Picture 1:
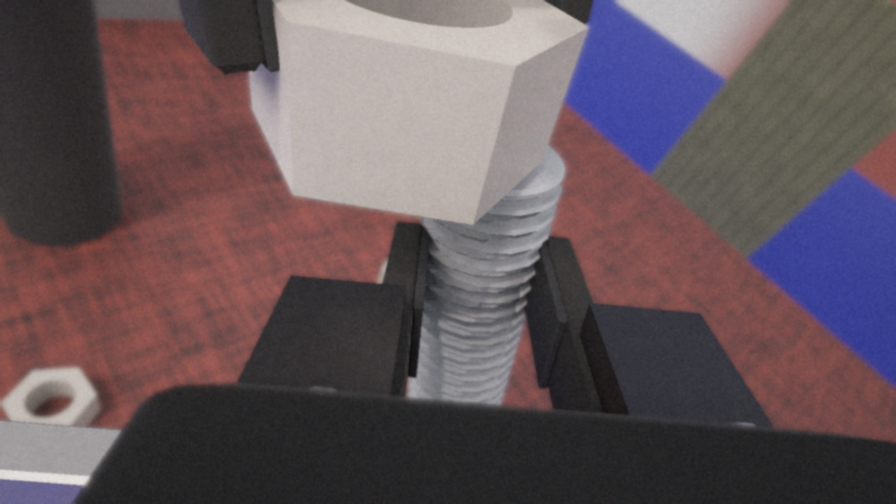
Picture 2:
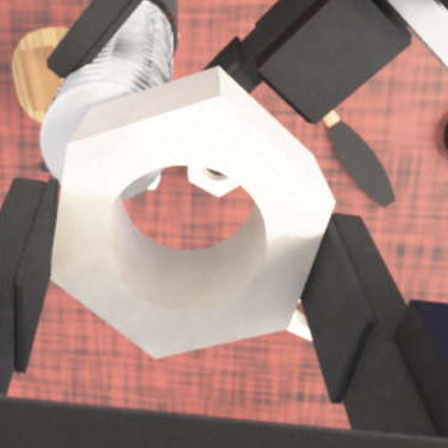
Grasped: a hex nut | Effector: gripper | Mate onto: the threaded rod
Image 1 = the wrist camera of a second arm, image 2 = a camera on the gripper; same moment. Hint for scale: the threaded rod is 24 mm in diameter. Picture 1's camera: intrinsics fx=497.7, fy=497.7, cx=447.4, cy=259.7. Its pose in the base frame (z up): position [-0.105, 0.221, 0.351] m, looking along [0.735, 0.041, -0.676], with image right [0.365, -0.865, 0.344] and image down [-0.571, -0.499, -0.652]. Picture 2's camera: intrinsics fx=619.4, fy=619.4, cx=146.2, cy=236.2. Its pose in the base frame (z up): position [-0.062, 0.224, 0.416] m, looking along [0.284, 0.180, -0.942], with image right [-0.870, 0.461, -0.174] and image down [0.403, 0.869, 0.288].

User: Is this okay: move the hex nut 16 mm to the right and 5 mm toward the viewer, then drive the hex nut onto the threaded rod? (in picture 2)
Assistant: No. That move goes the wrong way. Tilt the hex nut's tail end 2.8 degrees to the right and 4.1 degrees away from the viewer, pivoting on its leading end. Move the hex nut 16 mm to the left and 5 mm toward the viewer. Then slide it straight on.

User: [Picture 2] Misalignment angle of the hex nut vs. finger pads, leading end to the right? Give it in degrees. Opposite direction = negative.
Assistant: 4.2

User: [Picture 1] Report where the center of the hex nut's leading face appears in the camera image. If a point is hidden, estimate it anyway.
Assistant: (400, 137)

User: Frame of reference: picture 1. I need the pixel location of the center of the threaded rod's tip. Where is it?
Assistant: (497, 154)

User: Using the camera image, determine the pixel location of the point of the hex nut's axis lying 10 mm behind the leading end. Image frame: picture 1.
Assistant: (409, 73)

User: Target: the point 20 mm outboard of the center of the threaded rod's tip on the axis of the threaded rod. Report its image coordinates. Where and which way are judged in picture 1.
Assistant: (519, 27)

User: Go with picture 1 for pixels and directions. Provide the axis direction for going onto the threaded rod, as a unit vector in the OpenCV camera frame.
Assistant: [-0.10, 0.76, 0.64]

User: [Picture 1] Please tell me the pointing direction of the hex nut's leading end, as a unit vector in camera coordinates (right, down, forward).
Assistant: [-0.18, 0.73, 0.66]

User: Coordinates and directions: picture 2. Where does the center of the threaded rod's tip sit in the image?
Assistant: (103, 146)

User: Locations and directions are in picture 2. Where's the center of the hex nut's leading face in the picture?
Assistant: (187, 190)

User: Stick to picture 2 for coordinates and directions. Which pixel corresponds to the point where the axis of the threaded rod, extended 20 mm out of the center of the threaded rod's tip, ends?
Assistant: (90, 197)

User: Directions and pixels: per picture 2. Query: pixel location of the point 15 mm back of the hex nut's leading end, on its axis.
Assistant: (185, 226)

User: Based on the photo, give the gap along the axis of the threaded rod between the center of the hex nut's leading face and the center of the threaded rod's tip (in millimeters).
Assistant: 4

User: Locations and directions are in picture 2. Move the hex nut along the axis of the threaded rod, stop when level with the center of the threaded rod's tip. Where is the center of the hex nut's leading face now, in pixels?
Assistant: (187, 180)

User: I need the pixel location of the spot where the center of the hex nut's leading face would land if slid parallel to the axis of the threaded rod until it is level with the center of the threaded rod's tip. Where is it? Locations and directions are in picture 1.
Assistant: (399, 160)
